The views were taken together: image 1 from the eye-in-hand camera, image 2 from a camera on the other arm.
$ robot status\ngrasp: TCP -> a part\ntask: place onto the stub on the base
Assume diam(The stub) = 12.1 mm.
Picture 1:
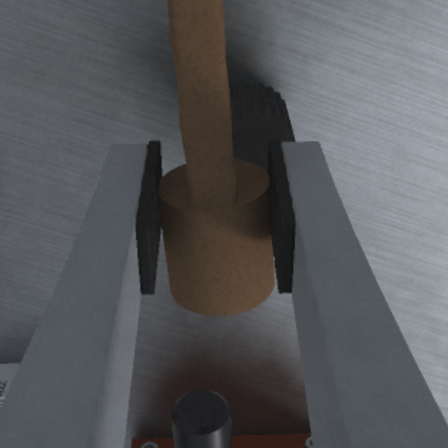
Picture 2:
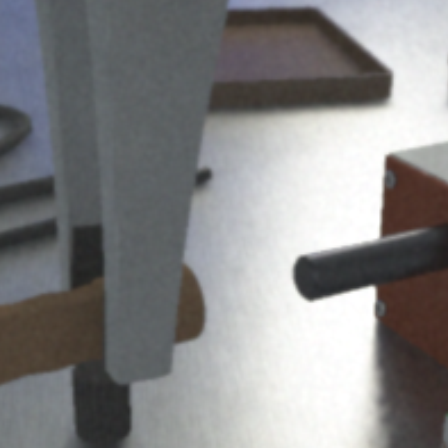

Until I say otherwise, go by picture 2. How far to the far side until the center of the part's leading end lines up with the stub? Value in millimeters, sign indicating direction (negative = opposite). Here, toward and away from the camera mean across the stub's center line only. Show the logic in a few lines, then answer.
Picture 2: leading end at [186, 300], stub at [302, 279]
Picture 1: leading end at [222, 283], stub at [200, 408]
Let g be the gap along the axis, d the offset away from picture 2's camera, and s the offset downward in picture 2
s ≈ -1.5 mm
In picture 2 it looks 28.3 mm out along the axis: 0.87 g + 0.49 d = 28.3
In picture 1 it looks 5.8 mm across the axis (right is positive): 0.91 d - 0.42 s = 5.8
Solving: g = 29.3 mm, d = 5.7 mm
Answer: -5.7
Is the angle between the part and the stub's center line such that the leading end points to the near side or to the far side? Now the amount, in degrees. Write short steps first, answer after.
If it were straight, the part would be seen about 66° from end-on
It's seen about 64° from end-on
Its tail end leans 66 - 64 = 2° to the near side, so its leading end points to the far side
Answer: Far side, 2°
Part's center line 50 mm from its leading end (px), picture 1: [197, 18]
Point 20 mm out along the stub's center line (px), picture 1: [194, 329]
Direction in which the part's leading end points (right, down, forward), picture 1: [0.09, 0.89, 0.45]
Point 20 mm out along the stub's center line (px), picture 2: [231, 296]
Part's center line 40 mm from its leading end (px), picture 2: [29, 337]
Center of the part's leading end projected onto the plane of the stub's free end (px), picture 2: [290, 276]
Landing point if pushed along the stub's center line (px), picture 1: [228, 401]
